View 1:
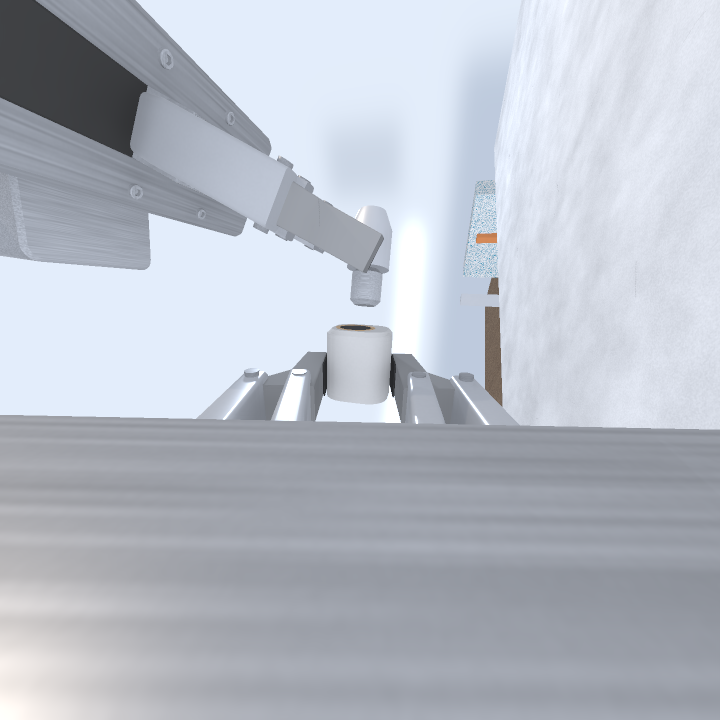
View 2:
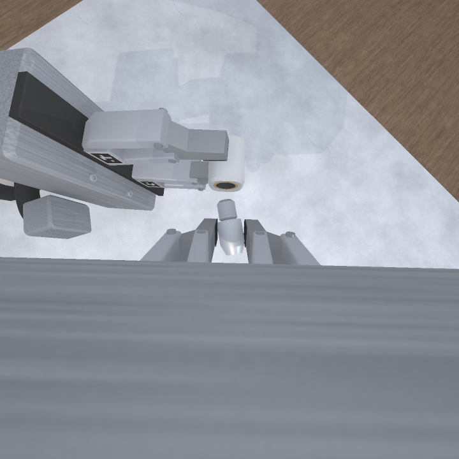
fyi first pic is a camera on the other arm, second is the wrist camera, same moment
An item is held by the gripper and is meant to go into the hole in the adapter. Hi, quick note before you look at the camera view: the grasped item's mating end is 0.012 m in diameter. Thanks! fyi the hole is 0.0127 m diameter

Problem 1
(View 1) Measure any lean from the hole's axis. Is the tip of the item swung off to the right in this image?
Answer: No.

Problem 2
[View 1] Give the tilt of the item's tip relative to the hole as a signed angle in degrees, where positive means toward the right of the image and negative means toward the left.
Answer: -3°

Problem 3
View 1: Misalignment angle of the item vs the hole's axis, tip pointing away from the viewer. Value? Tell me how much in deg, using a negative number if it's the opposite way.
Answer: -11

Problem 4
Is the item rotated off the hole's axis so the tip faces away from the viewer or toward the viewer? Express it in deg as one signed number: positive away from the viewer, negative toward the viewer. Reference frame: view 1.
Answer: -11
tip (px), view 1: (364, 305)
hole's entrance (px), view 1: (355, 327)
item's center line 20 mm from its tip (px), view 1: (369, 253)
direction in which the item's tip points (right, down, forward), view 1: [-0.08, 0.99, 0.08]
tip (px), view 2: (225, 200)
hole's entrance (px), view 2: (225, 185)
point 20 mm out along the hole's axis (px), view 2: (225, 216)
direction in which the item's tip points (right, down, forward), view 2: [-0.17, -0.98, 0.07]
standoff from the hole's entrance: 9.1 mm
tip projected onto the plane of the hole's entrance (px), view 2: (225, 187)
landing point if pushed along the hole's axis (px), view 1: (363, 328)
